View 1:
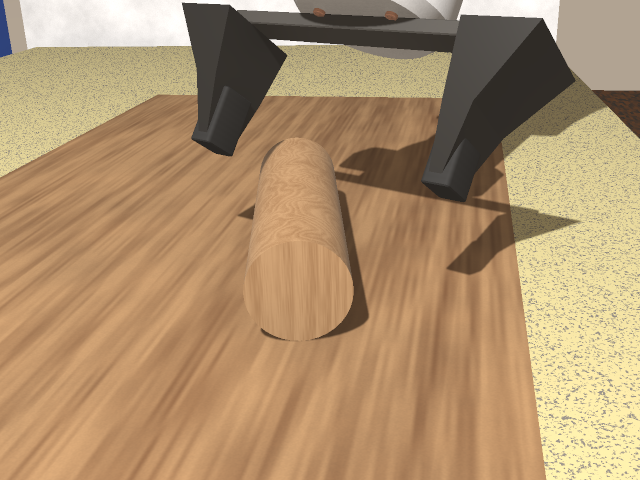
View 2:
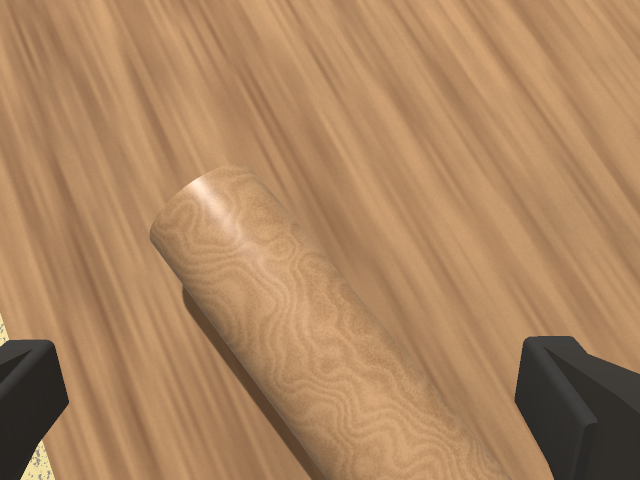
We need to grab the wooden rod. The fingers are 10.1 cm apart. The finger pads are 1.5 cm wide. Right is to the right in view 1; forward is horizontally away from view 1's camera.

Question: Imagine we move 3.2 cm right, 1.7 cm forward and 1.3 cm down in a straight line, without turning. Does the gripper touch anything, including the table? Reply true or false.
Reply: true
